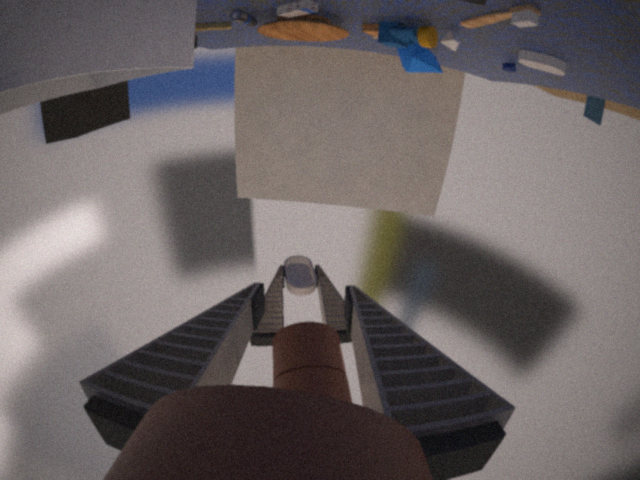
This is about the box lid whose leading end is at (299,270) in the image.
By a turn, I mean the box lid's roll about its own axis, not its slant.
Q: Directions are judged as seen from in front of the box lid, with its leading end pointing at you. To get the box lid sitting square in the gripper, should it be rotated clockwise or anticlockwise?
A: clockwise
